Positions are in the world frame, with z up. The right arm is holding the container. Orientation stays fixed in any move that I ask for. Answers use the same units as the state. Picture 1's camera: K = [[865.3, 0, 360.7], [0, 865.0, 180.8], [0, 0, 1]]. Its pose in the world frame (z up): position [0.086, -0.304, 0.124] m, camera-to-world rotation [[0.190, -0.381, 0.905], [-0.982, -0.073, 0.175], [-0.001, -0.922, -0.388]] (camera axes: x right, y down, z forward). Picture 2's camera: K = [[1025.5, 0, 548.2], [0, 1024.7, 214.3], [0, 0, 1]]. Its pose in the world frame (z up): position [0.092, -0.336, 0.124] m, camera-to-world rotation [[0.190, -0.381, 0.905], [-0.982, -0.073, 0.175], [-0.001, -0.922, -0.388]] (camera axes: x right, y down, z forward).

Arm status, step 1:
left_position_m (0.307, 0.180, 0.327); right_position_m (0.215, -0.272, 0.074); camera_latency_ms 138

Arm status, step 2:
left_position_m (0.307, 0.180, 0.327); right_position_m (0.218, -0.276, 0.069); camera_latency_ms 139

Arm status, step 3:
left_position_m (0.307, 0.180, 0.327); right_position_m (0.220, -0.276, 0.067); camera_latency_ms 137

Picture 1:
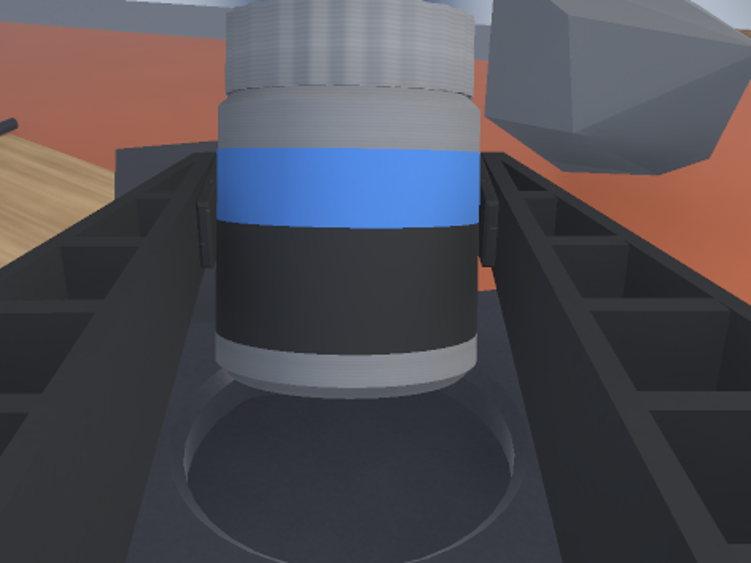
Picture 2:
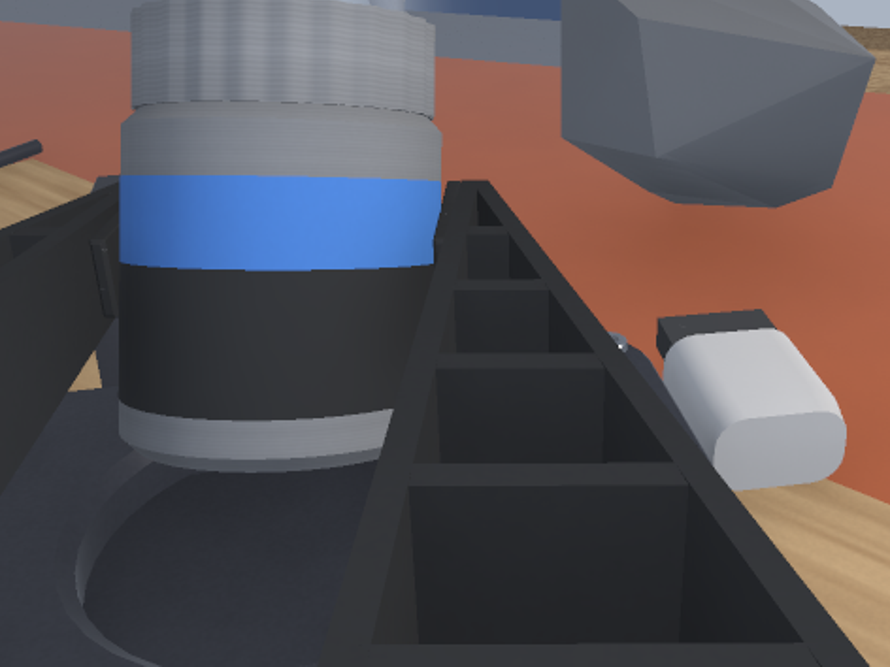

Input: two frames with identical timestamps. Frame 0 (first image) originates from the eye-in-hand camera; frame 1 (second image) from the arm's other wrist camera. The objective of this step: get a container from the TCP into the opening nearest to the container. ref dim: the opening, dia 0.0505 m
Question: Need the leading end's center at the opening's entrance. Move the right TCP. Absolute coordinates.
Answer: (0.214, -0.278, 0.060)
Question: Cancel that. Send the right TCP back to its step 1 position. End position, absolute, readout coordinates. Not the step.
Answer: (0.215, -0.272, 0.074)
